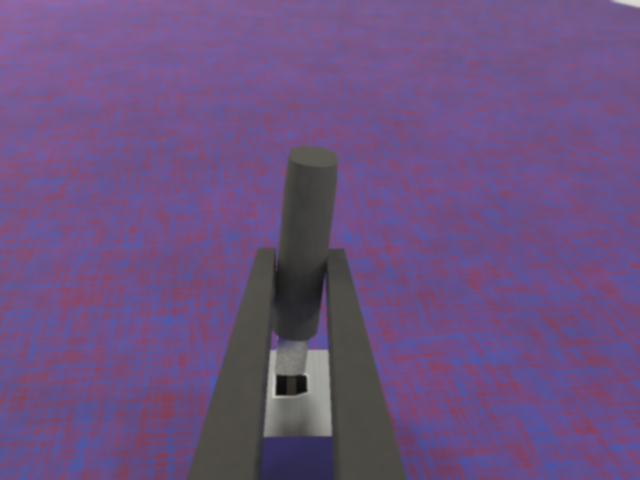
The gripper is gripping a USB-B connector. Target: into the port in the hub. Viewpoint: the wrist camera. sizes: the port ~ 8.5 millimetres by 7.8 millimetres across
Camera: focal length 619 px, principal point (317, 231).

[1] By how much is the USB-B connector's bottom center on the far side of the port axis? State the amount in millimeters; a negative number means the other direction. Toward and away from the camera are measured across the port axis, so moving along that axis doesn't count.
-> 3.5
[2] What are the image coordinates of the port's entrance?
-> (291, 384)
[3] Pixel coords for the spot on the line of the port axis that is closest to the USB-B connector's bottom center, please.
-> (291, 375)
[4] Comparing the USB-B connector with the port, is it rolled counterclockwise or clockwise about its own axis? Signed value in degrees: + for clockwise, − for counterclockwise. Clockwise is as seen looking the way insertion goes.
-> 2
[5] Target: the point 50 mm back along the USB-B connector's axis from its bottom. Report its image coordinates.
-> (311, 172)
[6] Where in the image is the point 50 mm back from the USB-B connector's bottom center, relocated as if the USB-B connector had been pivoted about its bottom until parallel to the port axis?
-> (291, 175)
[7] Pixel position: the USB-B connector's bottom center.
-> (289, 365)
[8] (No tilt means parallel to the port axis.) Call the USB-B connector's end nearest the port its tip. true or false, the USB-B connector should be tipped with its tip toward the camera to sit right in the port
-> false
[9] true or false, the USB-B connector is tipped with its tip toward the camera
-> true
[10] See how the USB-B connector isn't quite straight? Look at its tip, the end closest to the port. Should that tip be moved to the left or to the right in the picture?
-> Right
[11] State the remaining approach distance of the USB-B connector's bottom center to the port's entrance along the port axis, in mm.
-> 2.6 mm
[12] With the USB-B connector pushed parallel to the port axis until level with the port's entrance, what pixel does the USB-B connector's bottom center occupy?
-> (289, 374)
